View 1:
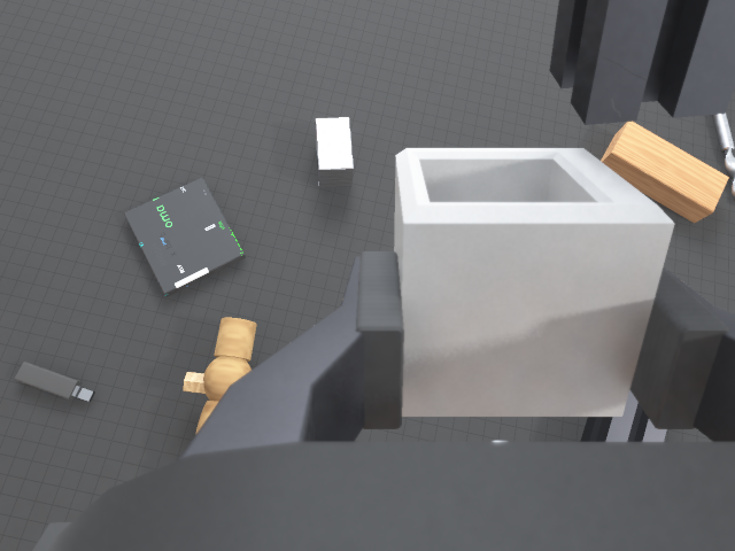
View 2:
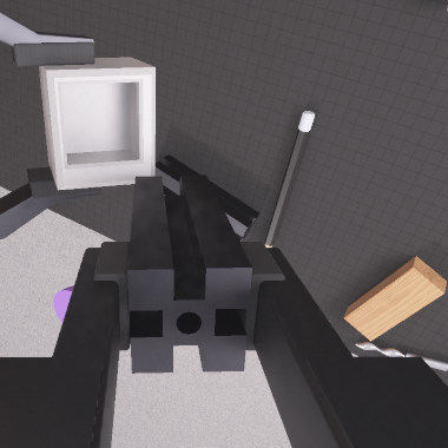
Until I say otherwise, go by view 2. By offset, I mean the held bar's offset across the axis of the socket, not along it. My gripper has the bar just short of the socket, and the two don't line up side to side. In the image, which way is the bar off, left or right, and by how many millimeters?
Right, 25.9 mm

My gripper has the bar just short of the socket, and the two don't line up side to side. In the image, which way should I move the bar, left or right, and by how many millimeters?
Left, 25.9 mm

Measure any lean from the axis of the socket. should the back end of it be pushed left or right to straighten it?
right

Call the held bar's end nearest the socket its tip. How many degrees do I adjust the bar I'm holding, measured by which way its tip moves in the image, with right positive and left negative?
-15°

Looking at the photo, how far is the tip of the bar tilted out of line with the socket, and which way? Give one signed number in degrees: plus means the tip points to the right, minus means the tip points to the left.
15°

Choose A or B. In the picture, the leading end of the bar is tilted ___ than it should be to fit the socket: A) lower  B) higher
A

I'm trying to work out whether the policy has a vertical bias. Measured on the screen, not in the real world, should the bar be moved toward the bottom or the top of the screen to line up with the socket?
Top

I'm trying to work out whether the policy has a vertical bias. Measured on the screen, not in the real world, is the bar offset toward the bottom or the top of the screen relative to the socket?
Bottom
